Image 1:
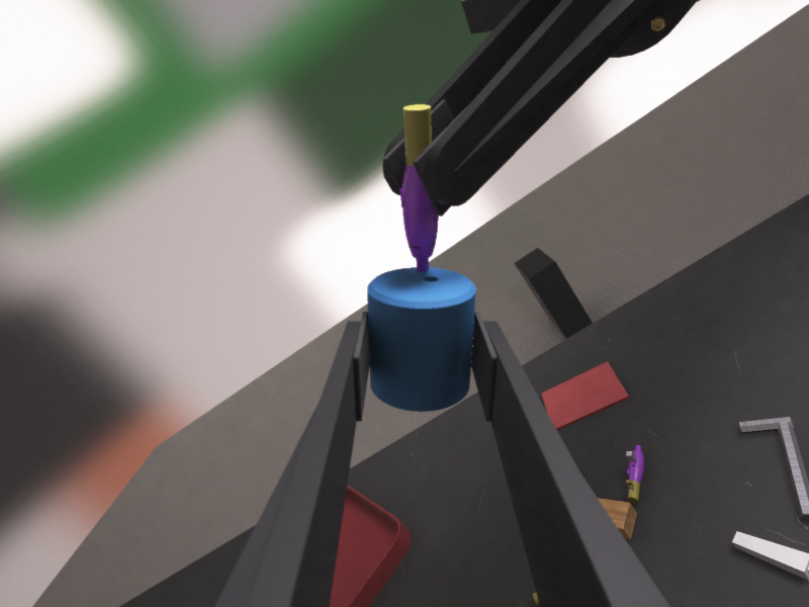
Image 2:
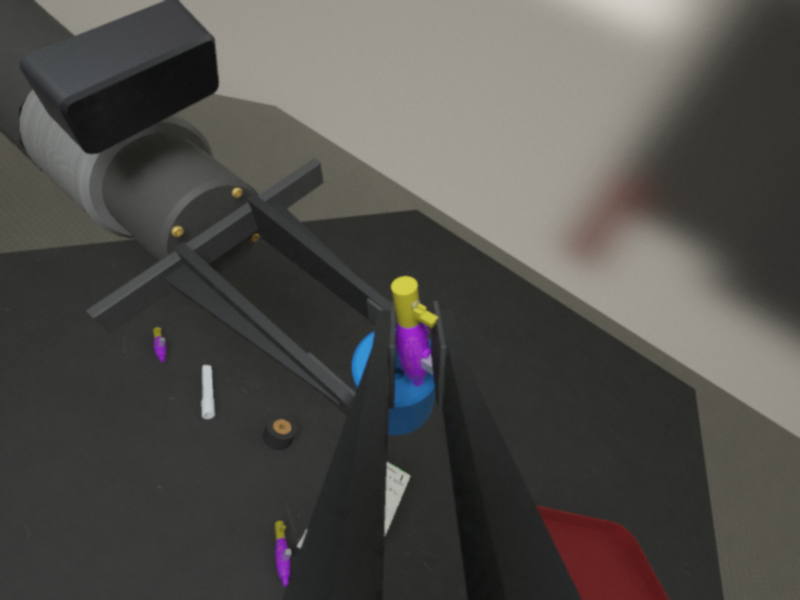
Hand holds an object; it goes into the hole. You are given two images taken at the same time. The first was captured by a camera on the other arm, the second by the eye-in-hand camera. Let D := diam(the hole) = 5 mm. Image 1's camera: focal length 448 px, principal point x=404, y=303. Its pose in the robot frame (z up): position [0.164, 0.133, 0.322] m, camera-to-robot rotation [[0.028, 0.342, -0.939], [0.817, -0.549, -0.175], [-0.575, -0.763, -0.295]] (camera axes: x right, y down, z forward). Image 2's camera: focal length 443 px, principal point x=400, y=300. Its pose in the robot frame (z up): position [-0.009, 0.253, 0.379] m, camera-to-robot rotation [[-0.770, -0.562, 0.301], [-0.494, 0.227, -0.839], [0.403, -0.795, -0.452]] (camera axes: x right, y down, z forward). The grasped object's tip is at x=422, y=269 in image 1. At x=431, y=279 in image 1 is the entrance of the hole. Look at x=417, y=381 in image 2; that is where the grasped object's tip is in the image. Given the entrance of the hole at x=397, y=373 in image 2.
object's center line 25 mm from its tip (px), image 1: x=420, y=198
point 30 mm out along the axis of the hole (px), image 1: x=433, y=182
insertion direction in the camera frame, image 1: [0.00, 0.92, 0.39]
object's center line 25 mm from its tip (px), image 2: x=411, y=340
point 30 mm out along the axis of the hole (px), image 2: x=397, y=335
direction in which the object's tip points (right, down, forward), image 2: [0.10, 0.68, 0.73]
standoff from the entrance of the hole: 0.6 mm
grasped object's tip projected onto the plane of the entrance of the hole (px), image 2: x=417, y=382
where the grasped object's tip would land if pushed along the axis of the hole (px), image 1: x=422, y=271
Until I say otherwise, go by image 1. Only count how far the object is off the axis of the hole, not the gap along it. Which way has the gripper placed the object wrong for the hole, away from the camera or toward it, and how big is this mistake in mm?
Away from the camera, 7.9 mm.
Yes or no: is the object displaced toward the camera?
No
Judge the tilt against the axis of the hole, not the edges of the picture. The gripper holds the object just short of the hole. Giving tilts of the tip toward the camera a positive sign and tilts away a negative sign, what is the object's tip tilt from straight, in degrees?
-11.6°
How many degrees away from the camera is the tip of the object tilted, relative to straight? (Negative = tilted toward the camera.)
11.6°
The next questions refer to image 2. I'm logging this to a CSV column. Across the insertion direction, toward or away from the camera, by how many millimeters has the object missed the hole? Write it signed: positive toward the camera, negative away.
2.9
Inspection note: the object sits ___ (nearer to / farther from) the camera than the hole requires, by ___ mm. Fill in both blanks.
Nearer to, 2.9 mm
